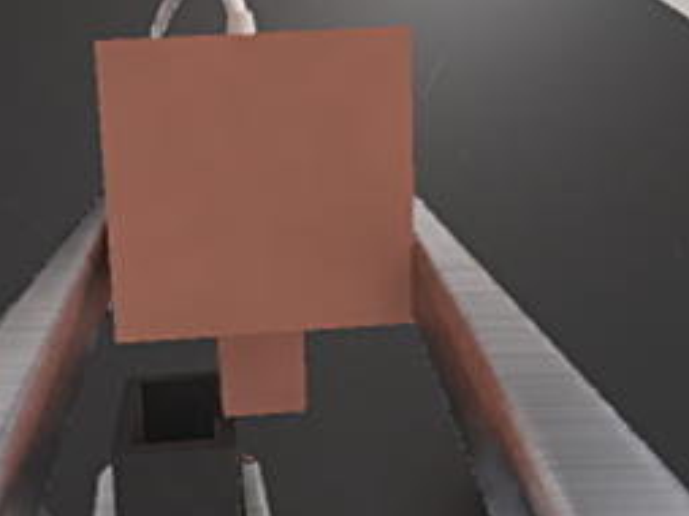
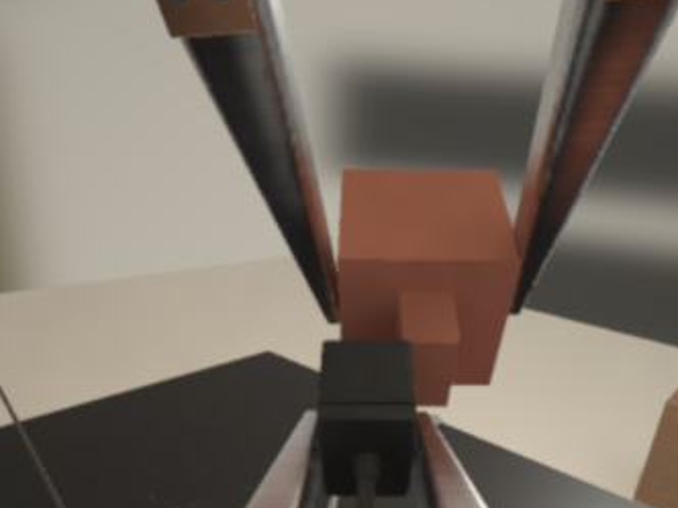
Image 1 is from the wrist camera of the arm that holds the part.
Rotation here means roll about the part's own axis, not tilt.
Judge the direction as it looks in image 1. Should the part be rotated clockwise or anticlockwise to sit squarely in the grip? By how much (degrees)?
clockwise, 5°
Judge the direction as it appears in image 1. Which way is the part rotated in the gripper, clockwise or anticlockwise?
anticlockwise
